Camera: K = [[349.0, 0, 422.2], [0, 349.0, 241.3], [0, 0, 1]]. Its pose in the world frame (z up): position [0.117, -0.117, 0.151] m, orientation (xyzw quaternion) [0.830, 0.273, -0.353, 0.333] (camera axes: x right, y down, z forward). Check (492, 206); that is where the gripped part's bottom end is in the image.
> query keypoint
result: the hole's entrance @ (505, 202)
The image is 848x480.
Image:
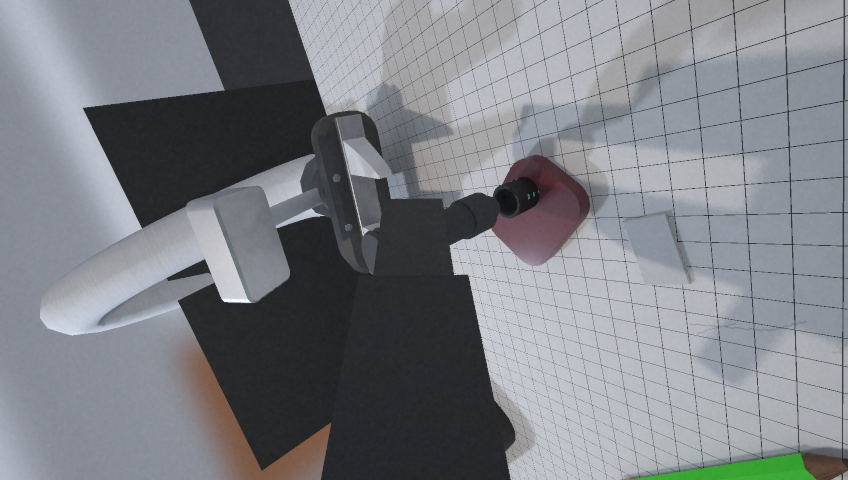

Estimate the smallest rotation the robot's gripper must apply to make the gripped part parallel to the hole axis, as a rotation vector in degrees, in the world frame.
[0, 0, 0]

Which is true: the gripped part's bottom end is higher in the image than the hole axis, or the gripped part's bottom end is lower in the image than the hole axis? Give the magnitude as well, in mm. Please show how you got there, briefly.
Tip at (492, 206), hole at (505, 202)
Gap along the axis ≈ 8.5 mm
Pushed straight in, it lands at (503, 201)
Its miss has a component of 1.7 px toward the top of the picture
Scale that way ≈ 2.06 px/mm
Offset = 1.7 / 2.06 = 0.8 mm
Answer: Higher, 0.8 mm

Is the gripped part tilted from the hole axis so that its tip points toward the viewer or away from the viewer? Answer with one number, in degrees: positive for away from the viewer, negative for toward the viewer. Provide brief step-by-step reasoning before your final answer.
Tip at (492, 206)
20 mm back along its center line: (462, 220)
If it were straight, that would be at (462, 220)
The difference has a component of 0.0 px away from the viewer
At about 1.44 px/mm, that's 0.0 / 1.44 = 0.0 mm
Its back end leans asin(0.0 / 20) = 0° that way
Answer: 0

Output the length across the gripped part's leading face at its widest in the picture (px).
20 px

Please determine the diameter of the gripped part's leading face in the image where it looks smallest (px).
14 px

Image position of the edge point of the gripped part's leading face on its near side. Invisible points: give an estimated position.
(498, 203)

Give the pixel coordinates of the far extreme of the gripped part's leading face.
(485, 209)

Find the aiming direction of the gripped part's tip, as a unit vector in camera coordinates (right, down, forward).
[0.77, -0.36, 0.53]

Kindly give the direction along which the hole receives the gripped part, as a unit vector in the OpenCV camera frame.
[0.77, -0.36, 0.53]

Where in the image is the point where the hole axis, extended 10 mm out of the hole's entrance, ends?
(491, 208)

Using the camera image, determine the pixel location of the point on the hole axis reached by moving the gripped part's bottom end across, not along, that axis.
(493, 207)
